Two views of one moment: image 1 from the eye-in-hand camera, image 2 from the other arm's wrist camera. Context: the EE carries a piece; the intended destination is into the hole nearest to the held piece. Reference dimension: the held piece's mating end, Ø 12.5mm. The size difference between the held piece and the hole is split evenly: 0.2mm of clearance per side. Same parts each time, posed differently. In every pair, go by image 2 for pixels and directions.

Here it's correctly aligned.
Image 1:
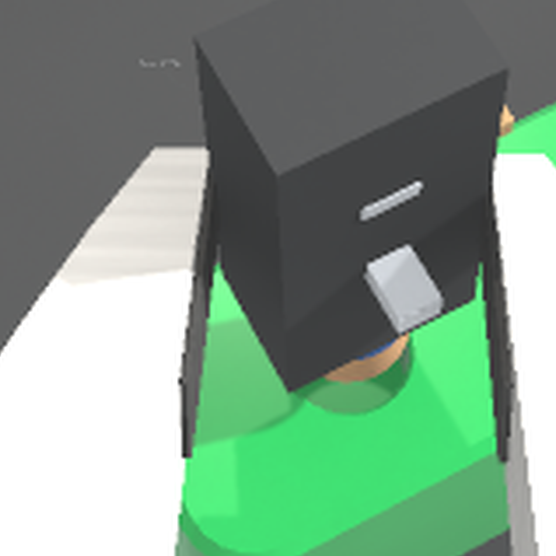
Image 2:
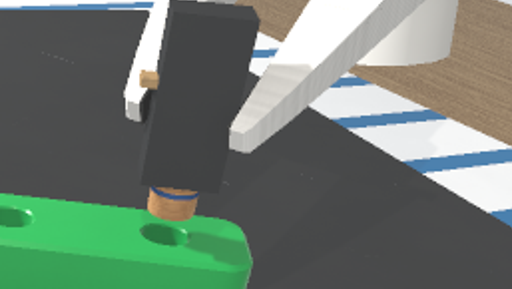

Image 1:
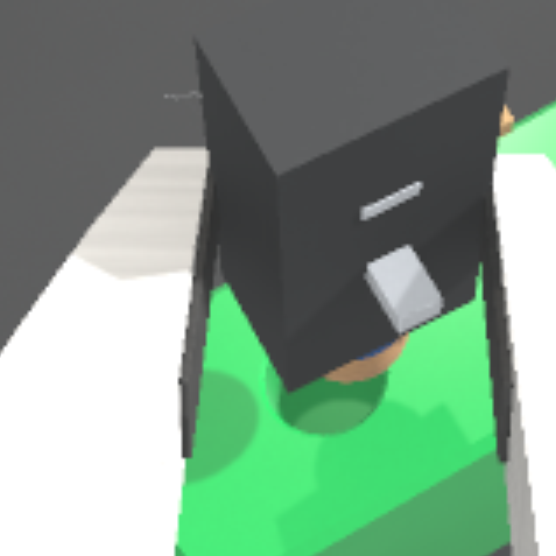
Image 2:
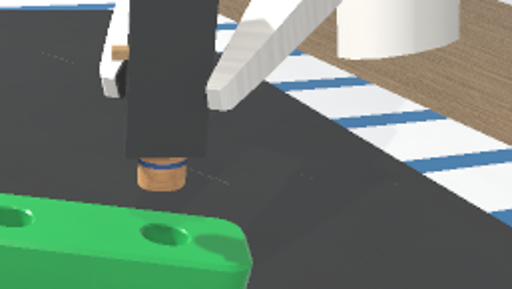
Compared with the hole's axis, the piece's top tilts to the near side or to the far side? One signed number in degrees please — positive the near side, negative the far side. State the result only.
-2
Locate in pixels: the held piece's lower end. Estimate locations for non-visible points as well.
(161, 184)

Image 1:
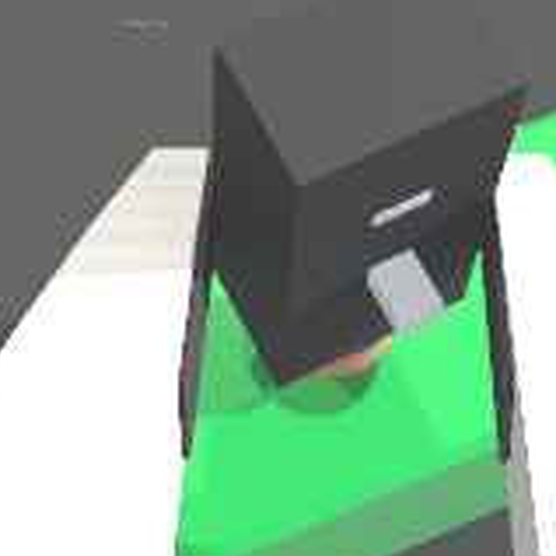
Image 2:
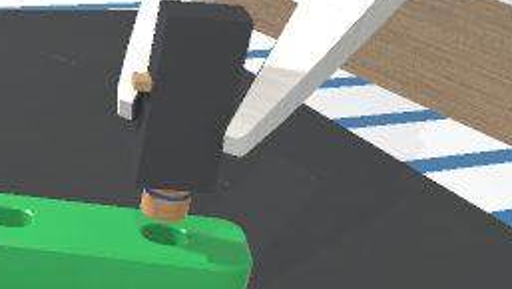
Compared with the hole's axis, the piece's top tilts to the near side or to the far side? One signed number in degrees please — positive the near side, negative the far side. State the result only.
2
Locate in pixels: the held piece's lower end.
(163, 211)
